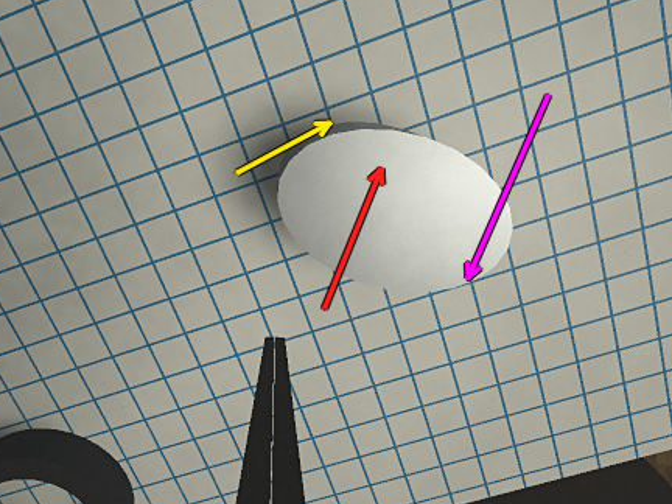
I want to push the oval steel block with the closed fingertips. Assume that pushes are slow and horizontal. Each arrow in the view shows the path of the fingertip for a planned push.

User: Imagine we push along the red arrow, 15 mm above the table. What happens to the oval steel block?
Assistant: It slides, and turns clockwise by about 25° (seen from above).

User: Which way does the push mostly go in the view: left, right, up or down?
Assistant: up

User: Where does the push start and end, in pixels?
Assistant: From (324, 307) to (381, 169)
